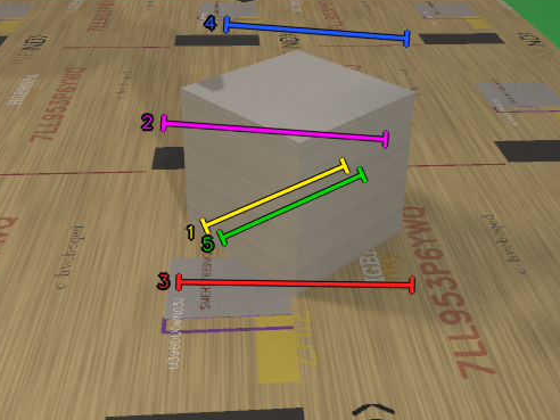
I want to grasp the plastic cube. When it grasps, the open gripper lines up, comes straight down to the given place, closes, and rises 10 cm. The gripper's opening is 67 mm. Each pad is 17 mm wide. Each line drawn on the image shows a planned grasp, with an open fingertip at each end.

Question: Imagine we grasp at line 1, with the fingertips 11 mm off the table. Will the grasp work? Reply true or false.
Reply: true
